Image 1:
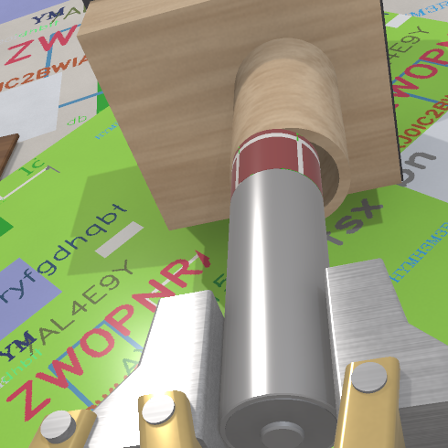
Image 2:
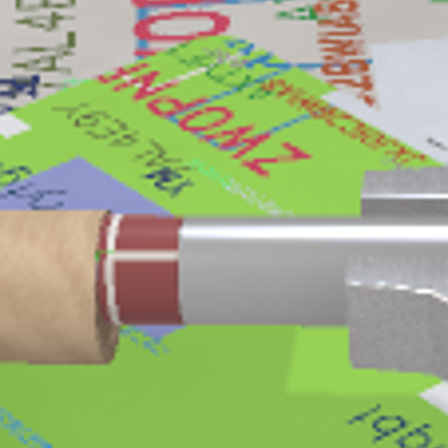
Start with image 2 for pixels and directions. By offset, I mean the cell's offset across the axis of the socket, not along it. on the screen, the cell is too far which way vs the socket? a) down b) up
b
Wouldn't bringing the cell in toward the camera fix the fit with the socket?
No
